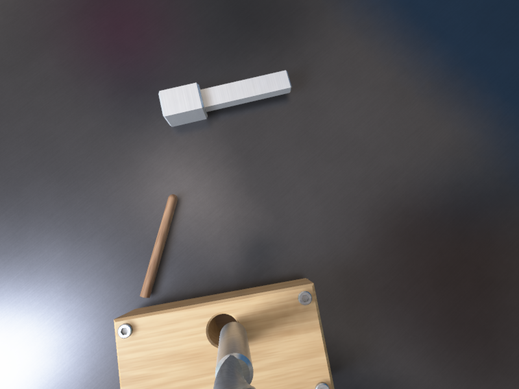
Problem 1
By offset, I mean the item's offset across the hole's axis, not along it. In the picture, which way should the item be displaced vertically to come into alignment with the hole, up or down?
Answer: Up

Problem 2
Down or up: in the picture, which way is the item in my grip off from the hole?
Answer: down

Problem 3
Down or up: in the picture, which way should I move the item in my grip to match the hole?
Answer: up

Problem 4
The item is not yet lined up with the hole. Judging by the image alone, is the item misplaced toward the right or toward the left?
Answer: Toward the right

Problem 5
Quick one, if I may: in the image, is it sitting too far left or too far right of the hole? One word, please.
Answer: right

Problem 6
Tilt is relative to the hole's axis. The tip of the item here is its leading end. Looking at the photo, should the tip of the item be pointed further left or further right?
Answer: It should be pointed further right.

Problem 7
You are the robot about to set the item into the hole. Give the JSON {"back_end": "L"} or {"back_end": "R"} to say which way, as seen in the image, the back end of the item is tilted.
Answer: {"back_end": "R"}
